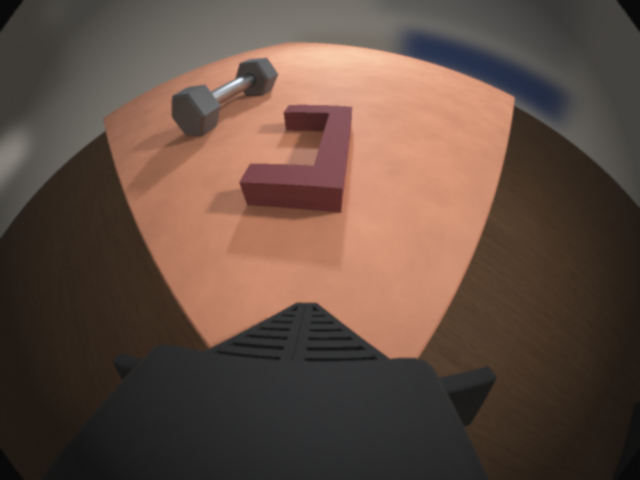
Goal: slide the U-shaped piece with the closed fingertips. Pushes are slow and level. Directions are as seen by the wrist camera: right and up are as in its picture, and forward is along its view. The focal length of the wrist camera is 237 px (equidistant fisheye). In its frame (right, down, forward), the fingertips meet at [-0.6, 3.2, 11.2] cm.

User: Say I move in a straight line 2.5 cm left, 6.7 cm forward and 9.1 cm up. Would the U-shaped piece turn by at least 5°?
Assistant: Yes.

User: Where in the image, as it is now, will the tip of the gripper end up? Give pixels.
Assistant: [280, 165]

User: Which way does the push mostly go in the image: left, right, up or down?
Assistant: up

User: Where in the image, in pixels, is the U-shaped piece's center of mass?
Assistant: [319, 144]

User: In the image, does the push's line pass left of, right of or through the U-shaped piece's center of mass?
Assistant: Left of it

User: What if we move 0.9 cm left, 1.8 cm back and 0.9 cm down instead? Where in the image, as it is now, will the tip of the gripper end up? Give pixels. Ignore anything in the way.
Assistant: [284, 338]

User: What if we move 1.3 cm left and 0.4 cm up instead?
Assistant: [279, 297]

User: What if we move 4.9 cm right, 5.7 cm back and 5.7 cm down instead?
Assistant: [428, 467]
